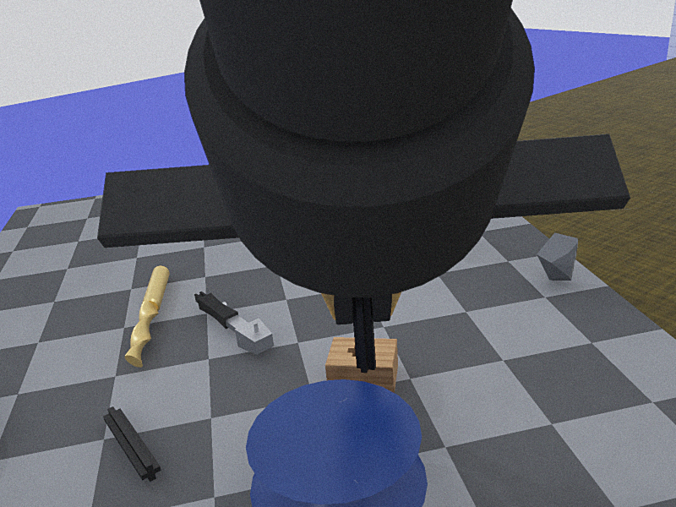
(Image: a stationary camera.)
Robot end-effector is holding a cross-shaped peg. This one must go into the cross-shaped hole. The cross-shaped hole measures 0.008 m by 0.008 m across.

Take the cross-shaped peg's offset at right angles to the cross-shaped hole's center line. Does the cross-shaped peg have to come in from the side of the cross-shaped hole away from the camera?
No
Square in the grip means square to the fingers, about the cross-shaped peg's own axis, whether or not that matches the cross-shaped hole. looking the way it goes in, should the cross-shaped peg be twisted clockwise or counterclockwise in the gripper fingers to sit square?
counterclockwise
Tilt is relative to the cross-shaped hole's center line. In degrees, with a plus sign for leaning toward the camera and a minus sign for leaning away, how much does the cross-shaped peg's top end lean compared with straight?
-2.4°
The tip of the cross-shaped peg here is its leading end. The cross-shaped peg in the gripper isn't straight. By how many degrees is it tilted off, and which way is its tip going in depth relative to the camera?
2.4°, tip toward the camera
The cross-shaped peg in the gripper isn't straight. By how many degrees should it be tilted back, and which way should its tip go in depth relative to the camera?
2.4°, tip away from the camera
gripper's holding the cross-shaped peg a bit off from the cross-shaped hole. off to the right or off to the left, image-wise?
to the right
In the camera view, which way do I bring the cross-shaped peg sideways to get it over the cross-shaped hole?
To the left
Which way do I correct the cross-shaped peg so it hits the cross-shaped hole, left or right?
left
